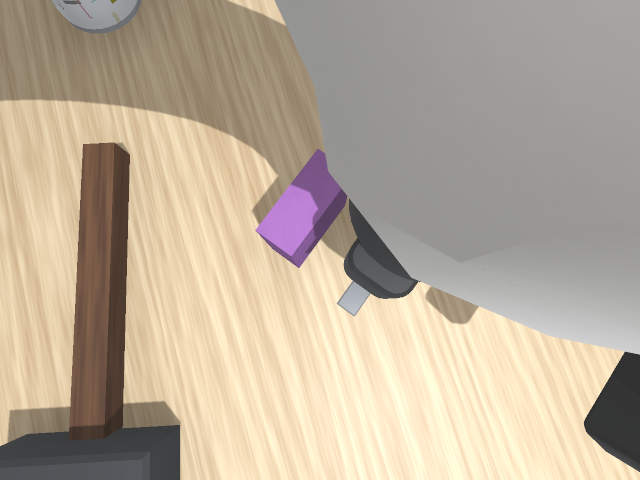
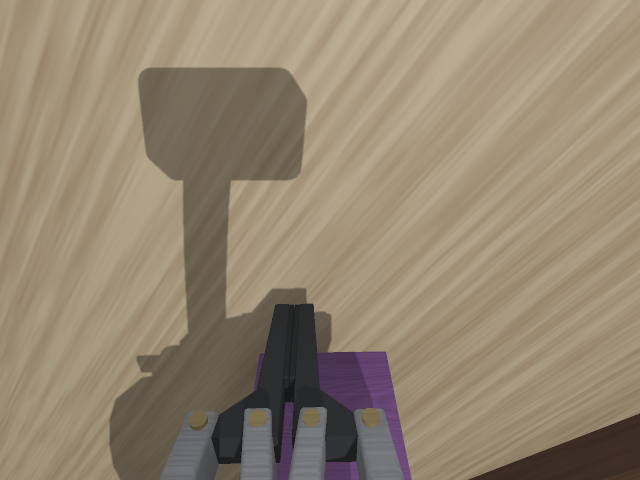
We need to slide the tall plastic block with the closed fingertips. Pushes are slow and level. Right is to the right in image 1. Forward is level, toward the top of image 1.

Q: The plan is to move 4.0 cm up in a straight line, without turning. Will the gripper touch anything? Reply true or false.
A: false
